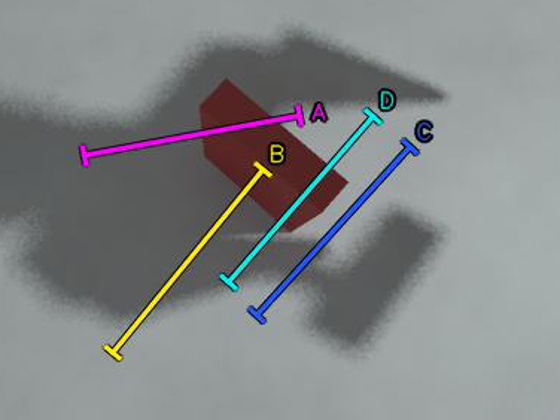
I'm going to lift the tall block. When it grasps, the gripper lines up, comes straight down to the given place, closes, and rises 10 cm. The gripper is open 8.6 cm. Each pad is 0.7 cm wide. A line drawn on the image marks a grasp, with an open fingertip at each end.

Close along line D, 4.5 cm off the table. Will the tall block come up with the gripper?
Yes
